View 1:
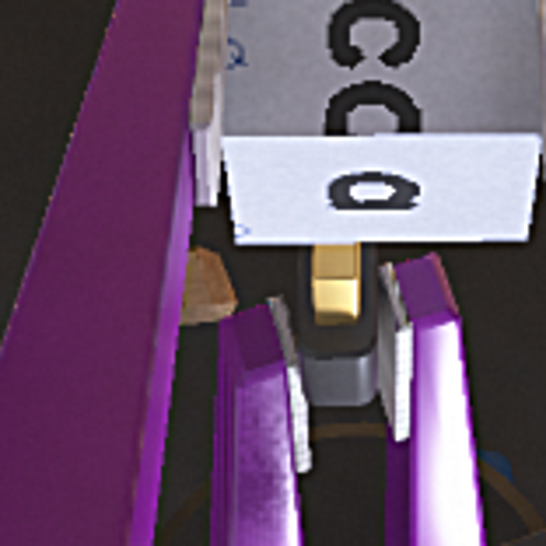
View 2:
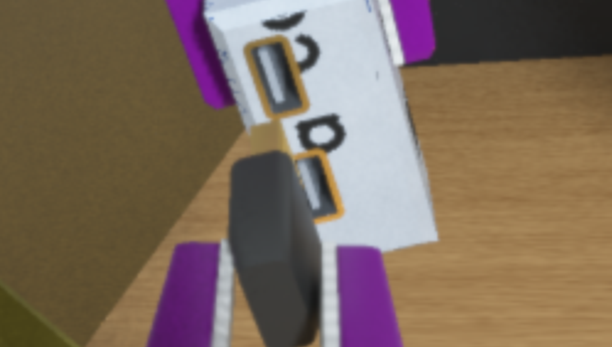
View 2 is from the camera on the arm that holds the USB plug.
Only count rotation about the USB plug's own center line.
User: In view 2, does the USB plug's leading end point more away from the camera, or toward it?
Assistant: Away
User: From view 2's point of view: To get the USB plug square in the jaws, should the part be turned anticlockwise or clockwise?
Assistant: Clockwise
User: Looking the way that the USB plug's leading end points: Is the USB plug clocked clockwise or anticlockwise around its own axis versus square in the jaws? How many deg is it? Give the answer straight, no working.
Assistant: Anticlockwise, 17 deg
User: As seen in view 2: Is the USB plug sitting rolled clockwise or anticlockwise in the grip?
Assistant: Anticlockwise
